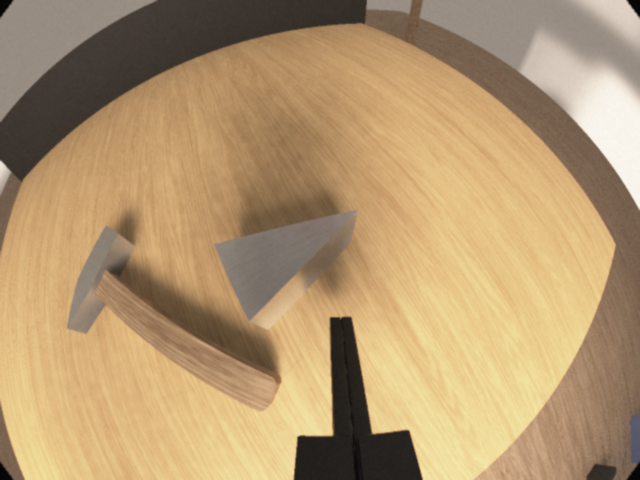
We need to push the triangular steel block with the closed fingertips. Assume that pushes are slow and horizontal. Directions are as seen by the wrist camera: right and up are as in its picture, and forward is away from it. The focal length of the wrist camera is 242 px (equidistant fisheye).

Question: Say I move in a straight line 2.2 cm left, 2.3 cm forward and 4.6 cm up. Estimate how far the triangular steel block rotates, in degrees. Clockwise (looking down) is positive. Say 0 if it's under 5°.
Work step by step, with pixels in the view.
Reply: The push goes from (340, 322) to (302, 239).
In the view, it goes mostly up.
The center of mass is at (280, 269).
The push's line passes right of the center of mass.
Pushing up, right of the center of mass, turns it counterclockwise.
Answer: -39

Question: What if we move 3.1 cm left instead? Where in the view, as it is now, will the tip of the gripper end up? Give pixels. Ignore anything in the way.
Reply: (285, 321)

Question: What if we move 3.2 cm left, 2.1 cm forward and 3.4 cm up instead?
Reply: (287, 259)

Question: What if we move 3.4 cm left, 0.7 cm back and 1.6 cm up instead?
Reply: (277, 297)

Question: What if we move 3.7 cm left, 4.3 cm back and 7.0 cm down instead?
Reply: (270, 462)
